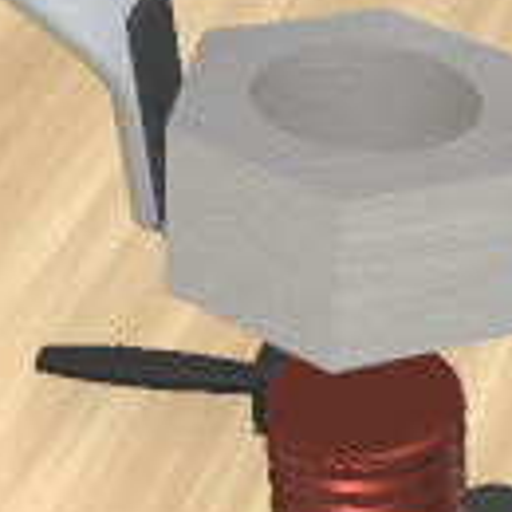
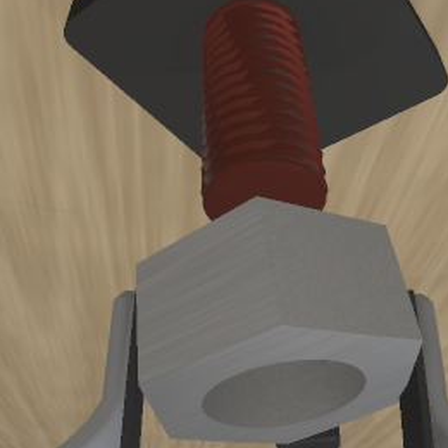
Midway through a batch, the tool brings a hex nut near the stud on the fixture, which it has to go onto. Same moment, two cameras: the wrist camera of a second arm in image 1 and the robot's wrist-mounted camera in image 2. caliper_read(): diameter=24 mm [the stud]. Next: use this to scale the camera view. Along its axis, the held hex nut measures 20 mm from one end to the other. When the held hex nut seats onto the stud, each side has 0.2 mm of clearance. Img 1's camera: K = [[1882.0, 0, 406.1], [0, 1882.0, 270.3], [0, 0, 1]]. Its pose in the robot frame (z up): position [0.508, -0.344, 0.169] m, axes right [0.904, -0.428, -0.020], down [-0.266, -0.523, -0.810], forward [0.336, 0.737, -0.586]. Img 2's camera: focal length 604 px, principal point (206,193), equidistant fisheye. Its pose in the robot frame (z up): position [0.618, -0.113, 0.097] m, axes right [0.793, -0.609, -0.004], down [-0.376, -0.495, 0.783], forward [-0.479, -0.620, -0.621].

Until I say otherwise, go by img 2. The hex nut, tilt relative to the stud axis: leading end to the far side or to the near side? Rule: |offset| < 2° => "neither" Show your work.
Leading end at (265,284)
20 mm back along its center line: (284,395)
If it were straight, that would be at (271,399)
The difference has a component of 2.7 px to the near side
At about 2.17 px/mm, that's 2.7 / 2.17 = 1.2 mm
Its tail end leans asin(1.2 / 20) = 3° that way, so its leading end points to the far side
Answer: Far side

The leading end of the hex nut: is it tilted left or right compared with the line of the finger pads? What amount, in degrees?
Left, 7°

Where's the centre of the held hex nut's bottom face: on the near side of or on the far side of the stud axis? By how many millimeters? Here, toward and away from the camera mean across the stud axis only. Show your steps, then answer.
Img 2: leading end at (265,284), stud at (265,205)
Img 1: leading end at (354,258), stud at (364,391)
Let g be the gap along the axis, d the offset away from img 2's camera, and s the offset to the right in img 2
s ≈ -0.8 mm
In img 2 it looks 13.0 mm out along the axis: 0.8 g + 0.6 d = 13.0
In img 1 it looks 14.7 mm out along the axis: 0.77 g - 0.63 d - 0.09 s = 14.7
Solving: g = 17.6 mm, d = -1.8 mm
Answer: Near side, 1.8 mm

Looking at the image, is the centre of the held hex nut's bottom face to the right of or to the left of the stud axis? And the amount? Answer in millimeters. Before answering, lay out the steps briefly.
Leading end at (265,284), stud at (265,205)
Gap along the axis ≈ 17.6 mm
Pushed straight on, it lands at (260,199)
Its miss has a component of 4.1 px left
Scale that way ≈ 5.47 px/mm
Offset = 4.1 / 5.47 = 0.7 mm
Answer: Left, 0.7 mm
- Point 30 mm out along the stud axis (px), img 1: (354,173)
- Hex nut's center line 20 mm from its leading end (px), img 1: (366,98)
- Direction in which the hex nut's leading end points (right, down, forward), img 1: [-0.08, 0.84, 0.54]
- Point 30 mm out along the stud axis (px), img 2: (274,357)
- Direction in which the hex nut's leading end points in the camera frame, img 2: [-0.08, -0.73, 0.68]
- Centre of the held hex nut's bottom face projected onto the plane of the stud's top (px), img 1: (359,381)
